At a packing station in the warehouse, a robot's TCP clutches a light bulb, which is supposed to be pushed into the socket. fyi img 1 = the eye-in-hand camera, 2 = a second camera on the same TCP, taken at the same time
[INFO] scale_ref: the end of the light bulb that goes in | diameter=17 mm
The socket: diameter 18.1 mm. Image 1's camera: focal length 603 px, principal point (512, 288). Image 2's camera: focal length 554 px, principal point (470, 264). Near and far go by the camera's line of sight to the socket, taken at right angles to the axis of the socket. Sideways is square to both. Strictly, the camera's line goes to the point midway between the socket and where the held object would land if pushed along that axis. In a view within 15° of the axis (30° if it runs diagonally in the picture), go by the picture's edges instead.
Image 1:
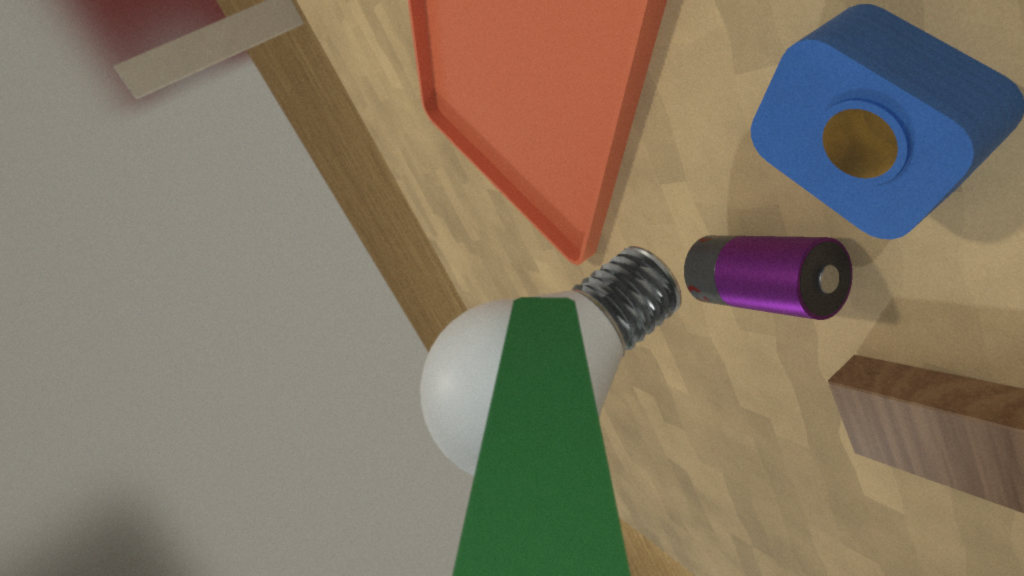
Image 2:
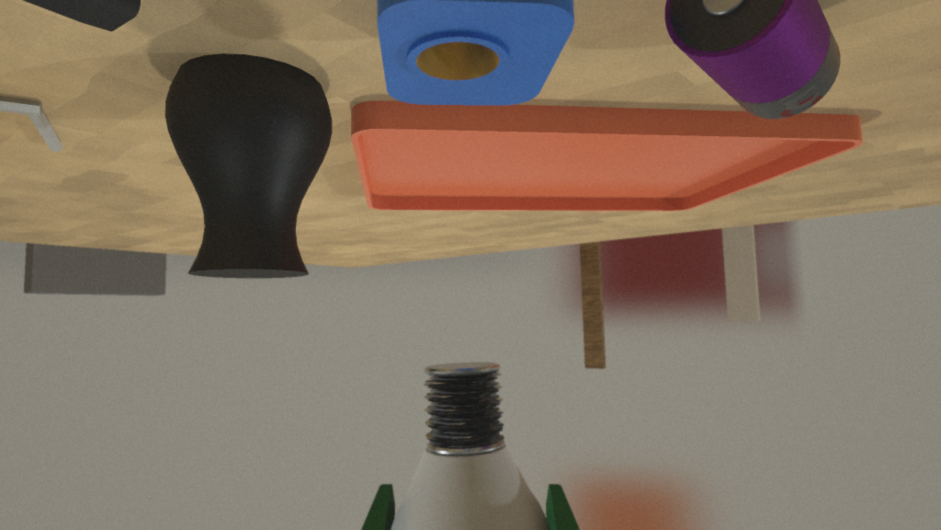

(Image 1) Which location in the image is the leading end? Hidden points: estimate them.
(652, 278)
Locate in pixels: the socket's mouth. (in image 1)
(858, 144)
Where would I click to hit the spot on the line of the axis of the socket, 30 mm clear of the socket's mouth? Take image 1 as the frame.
(778, 207)
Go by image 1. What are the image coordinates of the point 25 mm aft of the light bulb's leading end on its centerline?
(561, 350)
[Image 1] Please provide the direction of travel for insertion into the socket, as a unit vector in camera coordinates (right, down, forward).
[0.78, -0.54, 0.32]
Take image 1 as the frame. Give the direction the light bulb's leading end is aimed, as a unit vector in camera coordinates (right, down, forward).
[0.77, -0.56, 0.30]
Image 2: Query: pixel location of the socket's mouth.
(457, 62)
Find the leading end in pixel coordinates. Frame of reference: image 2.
(461, 365)
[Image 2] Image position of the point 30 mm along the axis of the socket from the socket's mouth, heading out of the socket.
(460, 198)
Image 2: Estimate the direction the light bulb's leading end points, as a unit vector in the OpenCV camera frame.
[-0.05, -0.99, 0.10]
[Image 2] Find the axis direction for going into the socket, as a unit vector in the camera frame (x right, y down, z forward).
[-0.02, -1.00, 0.09]
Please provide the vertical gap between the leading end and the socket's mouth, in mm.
65
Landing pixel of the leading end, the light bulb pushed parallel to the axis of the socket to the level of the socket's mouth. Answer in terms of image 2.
(455, 72)
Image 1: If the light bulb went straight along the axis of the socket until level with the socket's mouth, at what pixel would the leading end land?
(841, 132)
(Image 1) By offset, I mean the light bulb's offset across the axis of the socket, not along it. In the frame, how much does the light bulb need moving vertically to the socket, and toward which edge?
5 mm, toward the bottom edge
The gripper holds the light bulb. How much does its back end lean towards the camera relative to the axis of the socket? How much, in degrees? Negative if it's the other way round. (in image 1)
-1
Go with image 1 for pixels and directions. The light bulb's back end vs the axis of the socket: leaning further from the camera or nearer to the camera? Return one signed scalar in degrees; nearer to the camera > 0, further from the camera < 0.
-1
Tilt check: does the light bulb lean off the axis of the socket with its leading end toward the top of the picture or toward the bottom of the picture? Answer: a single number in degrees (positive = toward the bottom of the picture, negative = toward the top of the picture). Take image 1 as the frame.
-1
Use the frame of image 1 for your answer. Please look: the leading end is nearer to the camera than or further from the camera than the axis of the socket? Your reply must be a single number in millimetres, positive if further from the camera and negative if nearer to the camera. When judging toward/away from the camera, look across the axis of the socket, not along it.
+1
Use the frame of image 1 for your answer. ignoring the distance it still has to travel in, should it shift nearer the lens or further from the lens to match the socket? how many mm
nearer the lens, 1 mm
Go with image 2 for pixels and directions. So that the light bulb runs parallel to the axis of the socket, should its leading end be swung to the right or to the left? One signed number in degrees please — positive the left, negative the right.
-1
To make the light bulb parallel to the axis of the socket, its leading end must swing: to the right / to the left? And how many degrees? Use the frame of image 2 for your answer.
1° right
